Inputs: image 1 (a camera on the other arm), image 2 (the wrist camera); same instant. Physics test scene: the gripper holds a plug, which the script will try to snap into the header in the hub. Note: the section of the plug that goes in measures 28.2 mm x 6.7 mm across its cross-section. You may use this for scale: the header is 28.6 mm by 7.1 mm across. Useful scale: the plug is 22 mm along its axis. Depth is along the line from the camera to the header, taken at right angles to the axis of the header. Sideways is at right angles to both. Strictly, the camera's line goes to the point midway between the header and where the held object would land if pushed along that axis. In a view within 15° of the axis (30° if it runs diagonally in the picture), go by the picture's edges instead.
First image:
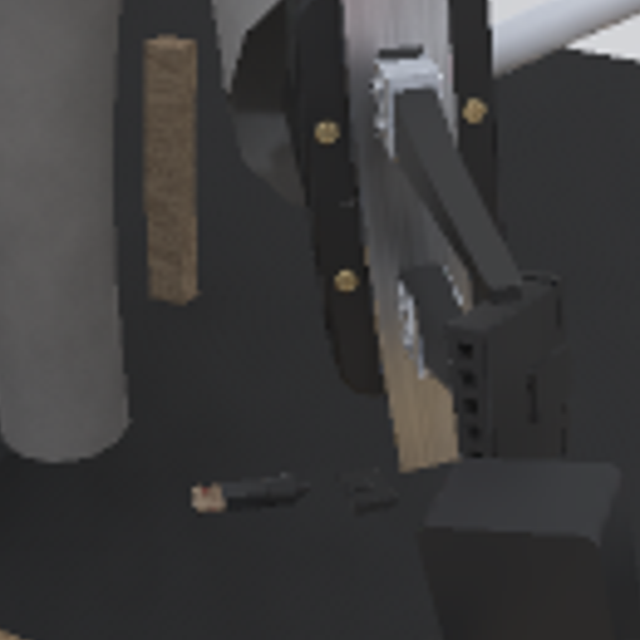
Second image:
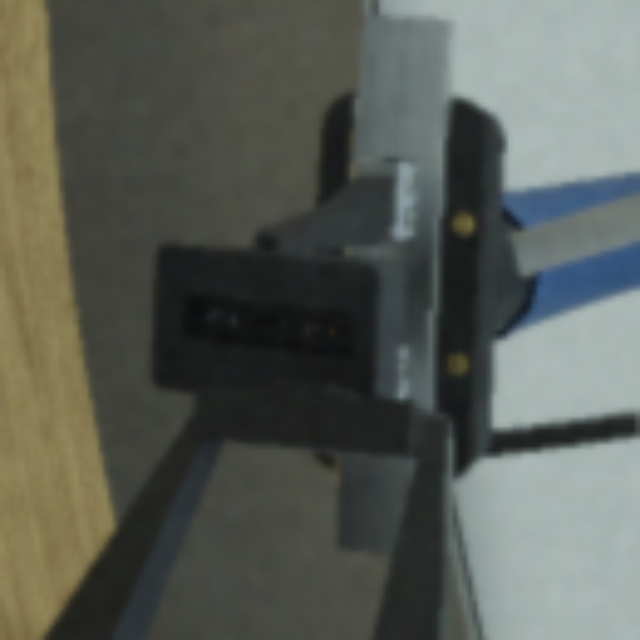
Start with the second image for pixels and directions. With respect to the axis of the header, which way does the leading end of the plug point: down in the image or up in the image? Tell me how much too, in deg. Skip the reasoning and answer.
15 degrees down
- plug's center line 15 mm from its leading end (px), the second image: [316, 424]
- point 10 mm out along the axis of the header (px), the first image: [576, 525]
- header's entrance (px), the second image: [266, 325]

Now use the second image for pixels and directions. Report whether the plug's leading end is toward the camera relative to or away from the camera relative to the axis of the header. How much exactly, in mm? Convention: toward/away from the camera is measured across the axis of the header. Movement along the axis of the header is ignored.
9.3 mm toward

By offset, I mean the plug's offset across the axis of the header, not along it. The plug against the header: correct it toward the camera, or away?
away
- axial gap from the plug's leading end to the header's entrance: 10.0 mm
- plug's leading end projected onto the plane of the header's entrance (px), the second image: [372, 421]
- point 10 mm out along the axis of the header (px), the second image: [243, 331]
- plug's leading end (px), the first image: [472, 419]
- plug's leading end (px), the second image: [354, 433]

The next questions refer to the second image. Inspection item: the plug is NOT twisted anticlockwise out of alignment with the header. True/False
False

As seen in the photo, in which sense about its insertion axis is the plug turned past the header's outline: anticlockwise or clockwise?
anticlockwise
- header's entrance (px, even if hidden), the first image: [561, 567]
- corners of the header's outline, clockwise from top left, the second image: [184, 292], [355, 311], [353, 358], [182, 337]
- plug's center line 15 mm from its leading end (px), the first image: [526, 378]
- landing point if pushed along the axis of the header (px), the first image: [449, 458]
